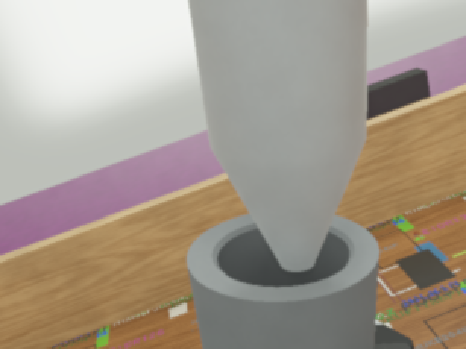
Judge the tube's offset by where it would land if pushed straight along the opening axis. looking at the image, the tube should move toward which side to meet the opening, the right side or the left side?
the left side
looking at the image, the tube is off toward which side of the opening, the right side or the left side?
the right side
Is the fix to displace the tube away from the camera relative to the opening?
Yes
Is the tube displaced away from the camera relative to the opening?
No
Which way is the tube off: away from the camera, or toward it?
toward
